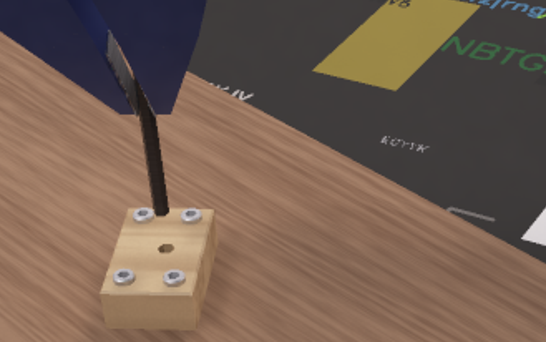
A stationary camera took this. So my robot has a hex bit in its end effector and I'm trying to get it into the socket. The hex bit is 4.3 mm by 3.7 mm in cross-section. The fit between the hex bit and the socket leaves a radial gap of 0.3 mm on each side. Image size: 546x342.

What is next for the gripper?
It's lined up and straight, so slide it straight in.
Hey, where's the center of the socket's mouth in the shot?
(166, 248)
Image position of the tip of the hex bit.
(161, 213)
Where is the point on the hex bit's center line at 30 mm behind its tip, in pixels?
(147, 114)
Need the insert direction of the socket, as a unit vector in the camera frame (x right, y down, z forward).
[0.07, 0.75, 0.66]
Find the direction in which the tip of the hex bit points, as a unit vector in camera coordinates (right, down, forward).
[0.08, 0.75, 0.66]
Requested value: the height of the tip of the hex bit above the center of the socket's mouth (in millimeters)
11.3 mm
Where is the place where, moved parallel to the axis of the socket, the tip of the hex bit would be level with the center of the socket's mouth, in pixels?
(166, 248)
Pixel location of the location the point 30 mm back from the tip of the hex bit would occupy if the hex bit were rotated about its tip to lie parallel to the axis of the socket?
(148, 114)
